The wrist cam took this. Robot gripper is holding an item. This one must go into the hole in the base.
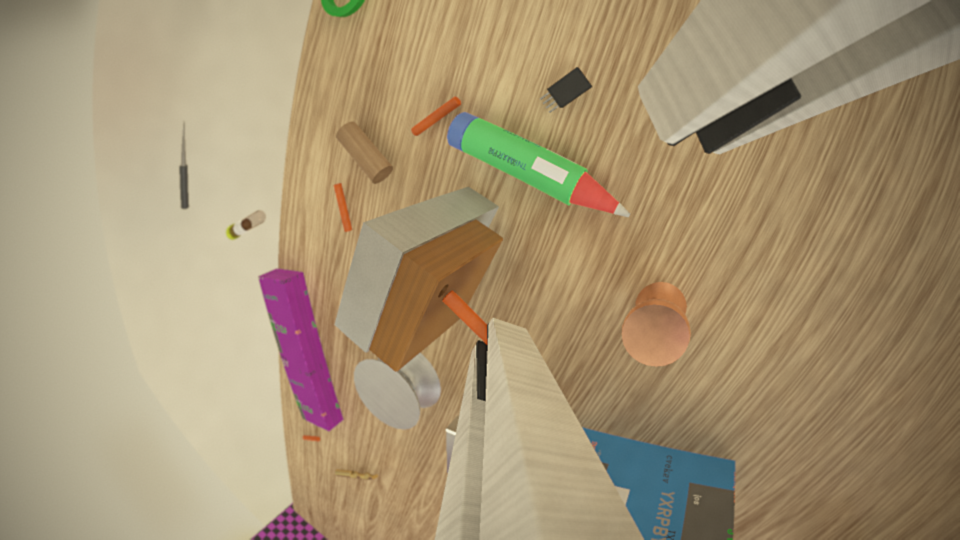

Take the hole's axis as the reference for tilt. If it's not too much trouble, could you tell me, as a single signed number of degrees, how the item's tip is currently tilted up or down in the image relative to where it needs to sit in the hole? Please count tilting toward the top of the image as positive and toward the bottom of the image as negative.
+8°
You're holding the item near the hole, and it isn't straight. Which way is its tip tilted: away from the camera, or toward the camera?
toward
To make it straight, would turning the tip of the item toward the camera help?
No
